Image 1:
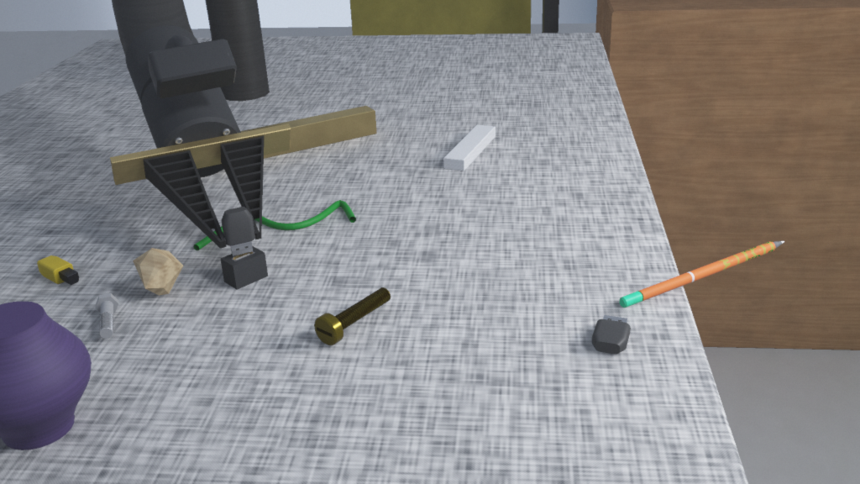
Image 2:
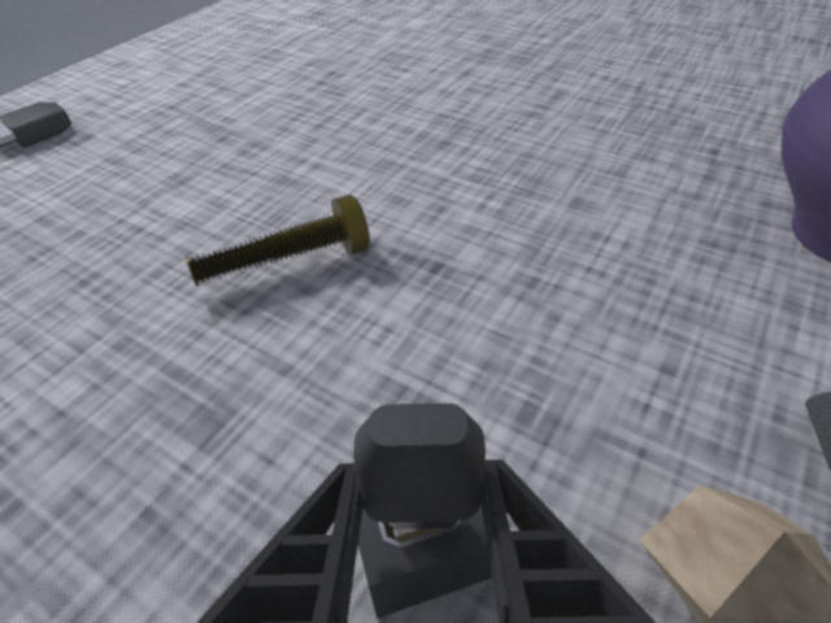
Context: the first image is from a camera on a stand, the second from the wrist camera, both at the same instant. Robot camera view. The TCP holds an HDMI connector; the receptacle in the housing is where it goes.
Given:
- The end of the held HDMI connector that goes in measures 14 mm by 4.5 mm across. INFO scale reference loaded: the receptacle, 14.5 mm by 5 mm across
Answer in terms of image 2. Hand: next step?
Roll the HDMI connector 17.2° anticlockwise, as seen from its back end. Then guide it straight in.
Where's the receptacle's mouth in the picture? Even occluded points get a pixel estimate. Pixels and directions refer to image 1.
[242, 255]
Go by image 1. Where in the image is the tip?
[242, 252]
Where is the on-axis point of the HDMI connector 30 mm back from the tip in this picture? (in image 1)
[235, 212]
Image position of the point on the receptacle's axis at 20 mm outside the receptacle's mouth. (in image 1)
[238, 229]
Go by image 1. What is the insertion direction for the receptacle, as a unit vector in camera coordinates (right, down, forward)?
[0.03, 0.89, 0.46]
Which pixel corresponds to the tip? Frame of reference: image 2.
[423, 518]
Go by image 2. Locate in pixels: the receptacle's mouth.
[423, 522]
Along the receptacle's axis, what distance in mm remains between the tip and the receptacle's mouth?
2 mm
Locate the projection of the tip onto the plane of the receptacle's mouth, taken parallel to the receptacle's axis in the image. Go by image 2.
[423, 523]
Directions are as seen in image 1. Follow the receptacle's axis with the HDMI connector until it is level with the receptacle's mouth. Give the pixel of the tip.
[242, 255]
